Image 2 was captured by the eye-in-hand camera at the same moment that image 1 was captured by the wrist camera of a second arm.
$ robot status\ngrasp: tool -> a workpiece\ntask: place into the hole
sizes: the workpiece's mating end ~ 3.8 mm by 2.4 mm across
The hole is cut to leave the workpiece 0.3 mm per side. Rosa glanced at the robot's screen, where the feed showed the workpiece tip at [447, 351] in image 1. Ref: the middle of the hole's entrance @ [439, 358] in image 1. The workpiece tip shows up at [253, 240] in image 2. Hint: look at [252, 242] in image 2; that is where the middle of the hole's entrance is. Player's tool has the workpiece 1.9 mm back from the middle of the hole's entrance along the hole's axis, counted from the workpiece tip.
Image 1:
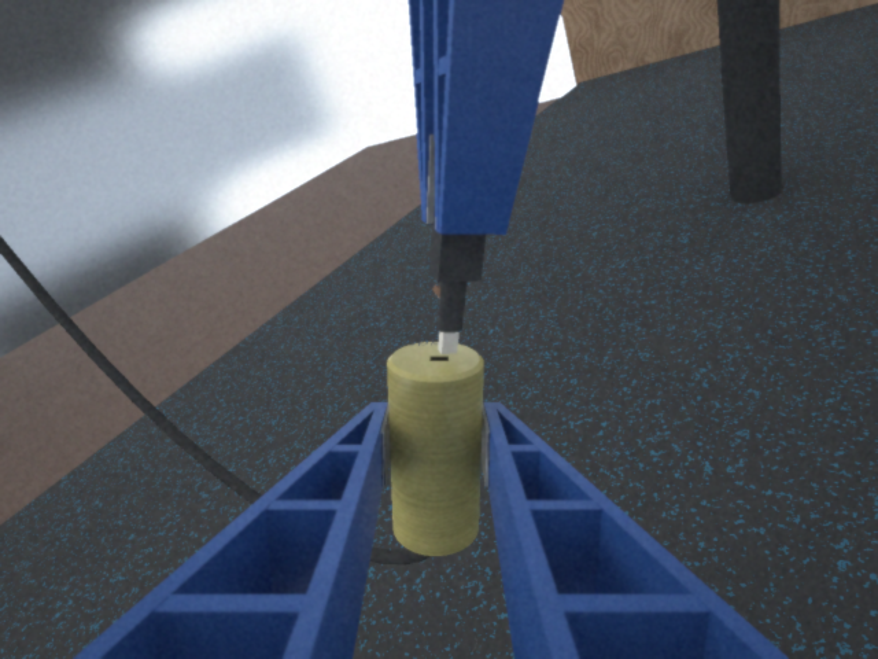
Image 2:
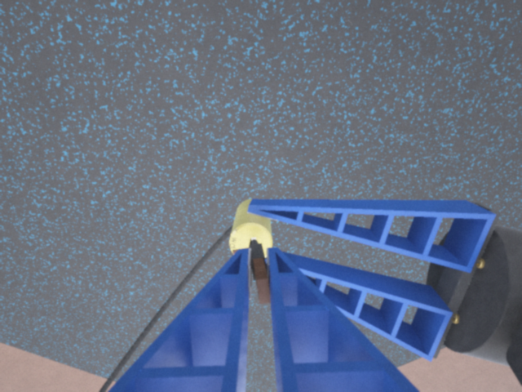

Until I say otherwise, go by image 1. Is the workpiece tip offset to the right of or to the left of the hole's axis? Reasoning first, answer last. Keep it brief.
Tip at [447, 351], hole at [439, 358]
Gap along the axis ≈ 1.9 mm
Pushed straight in, it lands at [447, 359]
Its miss has a component of 8.3 px to the right
Scale that way ≈ 4.35 px/mm
Offset = 8.3 / 4.35 = 1.9 mm
=> Right

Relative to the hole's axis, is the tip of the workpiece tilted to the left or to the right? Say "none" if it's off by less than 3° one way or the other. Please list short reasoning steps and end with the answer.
Tip at [447, 351]
20 mm back along its center line: [455, 267]
If it were straight, that would be at [447, 265]
The difference has a component of 7.6 px to the right
At about 4.67 px/mm, that's 7.6 / 4.67 = 1.6 mm
Its tail end leans asin(1.6 / 20) = 5° that way, so its tip points to the left
=> Left

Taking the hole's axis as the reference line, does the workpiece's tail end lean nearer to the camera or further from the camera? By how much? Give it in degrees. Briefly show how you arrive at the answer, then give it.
If it were straight, the workpiece would be seen about 68° from end-on
It's seen about 64° from end-on
Its tail end leans 68 - 64 = 4° nearer to the camera, so its tip points further from the camera
=> Nearer, 4°
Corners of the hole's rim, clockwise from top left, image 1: [429, 356], [448, 356], [448, 361], [429, 361]
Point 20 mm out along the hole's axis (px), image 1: [439, 273]
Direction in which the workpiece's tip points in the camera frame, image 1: [-0.08, 0.91, 0.40]
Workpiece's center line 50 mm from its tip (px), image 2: [263, 287]
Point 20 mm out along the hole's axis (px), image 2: [251, 260]
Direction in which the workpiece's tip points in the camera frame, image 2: [-0.09, -0.20, 0.98]
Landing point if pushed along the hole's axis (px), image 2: [253, 239]

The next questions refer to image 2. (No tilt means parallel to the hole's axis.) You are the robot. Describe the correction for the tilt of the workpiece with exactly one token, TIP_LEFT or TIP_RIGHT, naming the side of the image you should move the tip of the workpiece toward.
TIP_RIGHT

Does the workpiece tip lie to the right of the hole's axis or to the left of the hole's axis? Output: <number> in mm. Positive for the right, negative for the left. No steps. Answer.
0.7

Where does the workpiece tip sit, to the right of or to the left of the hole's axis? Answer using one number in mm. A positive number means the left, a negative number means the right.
-0.7
